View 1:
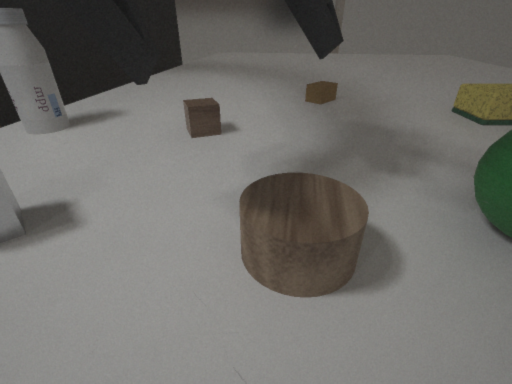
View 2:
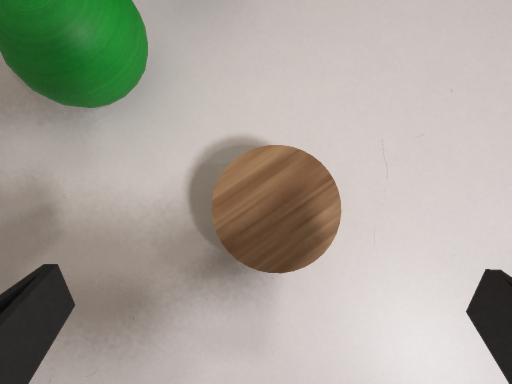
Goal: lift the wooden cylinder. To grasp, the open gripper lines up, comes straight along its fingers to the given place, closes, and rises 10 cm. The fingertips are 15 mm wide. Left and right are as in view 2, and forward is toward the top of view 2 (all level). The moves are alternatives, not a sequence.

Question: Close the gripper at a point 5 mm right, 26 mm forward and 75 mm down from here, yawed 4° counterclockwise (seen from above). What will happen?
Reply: It's held firmly, and lifts cleanly.

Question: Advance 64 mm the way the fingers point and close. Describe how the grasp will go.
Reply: The fingers miss it, and close on air.

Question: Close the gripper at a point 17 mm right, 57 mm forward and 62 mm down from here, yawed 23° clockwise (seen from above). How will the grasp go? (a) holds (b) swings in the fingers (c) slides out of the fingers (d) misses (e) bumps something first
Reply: c

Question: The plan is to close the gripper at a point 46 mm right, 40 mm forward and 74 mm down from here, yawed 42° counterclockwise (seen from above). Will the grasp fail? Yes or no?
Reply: Yes

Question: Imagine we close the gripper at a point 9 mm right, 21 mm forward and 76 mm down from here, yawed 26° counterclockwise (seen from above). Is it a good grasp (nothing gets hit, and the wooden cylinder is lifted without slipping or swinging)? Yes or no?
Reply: Yes
